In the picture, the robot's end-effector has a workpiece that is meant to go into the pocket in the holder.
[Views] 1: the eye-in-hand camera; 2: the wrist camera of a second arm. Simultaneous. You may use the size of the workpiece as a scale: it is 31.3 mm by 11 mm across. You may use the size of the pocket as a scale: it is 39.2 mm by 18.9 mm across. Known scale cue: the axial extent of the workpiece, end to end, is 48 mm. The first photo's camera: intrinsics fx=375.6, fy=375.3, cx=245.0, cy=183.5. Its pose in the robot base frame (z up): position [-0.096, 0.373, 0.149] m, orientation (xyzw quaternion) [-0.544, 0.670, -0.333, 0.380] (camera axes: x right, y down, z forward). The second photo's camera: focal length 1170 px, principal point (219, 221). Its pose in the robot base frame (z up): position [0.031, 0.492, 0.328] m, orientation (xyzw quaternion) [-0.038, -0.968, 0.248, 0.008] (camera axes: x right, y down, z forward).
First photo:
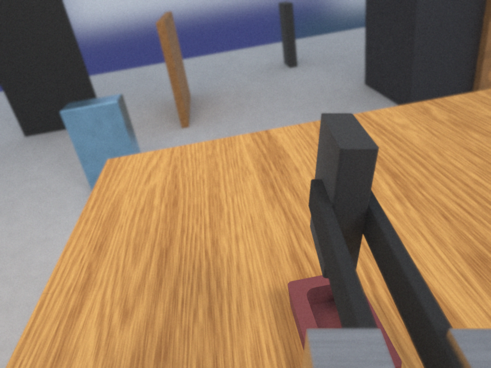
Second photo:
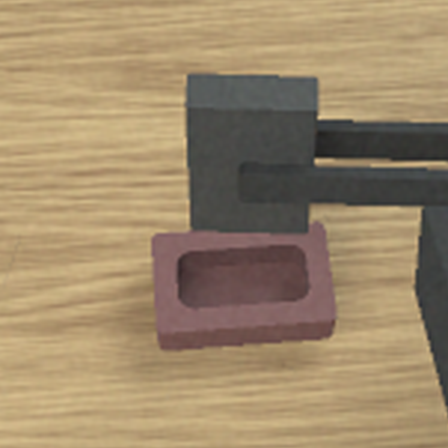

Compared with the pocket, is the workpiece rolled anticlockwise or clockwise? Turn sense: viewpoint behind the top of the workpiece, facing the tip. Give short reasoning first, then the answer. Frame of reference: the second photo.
Across its tip, its midline runs from (191, 214) to (308, 218)
Matched to the pocket, that would run from (191, 220) to (307, 212)
So it's rolled about 7° clockwise
Answer: Clockwise
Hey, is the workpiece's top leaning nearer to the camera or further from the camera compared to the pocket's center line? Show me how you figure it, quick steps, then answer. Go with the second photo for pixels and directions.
If it were straight, the workpiece would be seen about 29° from end-on
It's seen about 37° from end-on
Its top leans 37 - 29 = 8° further from the camera, so its tip points nearer to the camera
Answer: Further
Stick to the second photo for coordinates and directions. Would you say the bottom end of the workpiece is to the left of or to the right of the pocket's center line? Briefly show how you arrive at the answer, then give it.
Tip at (249, 216), pocket at (242, 275)
Gap along the axis ≈ 39.8 mm
Pushed straight in, it lands at (247, 281)
Its miss has a component of 4.7 px to the right
Scale that way ≈ 3.36 px/mm
Offset = 4.7 / 3.36 = 1.4 mm
Answer: Right
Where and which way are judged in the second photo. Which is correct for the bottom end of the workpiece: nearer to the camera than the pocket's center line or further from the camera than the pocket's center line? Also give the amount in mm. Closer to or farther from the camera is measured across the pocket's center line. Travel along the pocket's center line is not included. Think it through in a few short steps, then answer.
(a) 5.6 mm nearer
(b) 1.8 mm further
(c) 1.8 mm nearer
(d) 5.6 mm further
The second photo: tip at (249, 216), pocket at (242, 275)
The first photo: tip at (330, 249), pocket at (337, 317)
Let g be the gap along the axis, d the offset away from the second photo's camera, and s the offset to the right in the second photo
s ≈ 1.4 mm
In the second photo it looks 15.8 mm out along the axis: 0.44 g + 0.9 d = 15.8
In the first photo it looks 24.4 mm out along the axis: 0.65 g + 0.13 d - 0.75 s = 24.4
Solving: g = 39.5 mm, d = -1.8 mm
Answer: c
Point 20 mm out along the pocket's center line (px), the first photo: (335, 284)
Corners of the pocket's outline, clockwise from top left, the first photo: (304, 289), (342, 281), (377, 352), (330, 362)
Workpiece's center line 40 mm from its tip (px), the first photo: (343, 151)
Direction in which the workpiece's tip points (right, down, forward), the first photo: [0.00, 0.88, 0.48]
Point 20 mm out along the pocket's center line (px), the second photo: (243, 244)
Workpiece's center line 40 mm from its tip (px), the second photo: (251, 114)
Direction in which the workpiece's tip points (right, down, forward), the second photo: [0.01, 0.60, 0.80]
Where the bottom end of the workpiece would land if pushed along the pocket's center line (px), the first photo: (333, 321)
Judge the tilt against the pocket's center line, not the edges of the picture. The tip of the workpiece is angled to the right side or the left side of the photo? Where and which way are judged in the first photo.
It is angled to the left side.
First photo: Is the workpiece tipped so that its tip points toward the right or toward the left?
Its tip points toward the left.
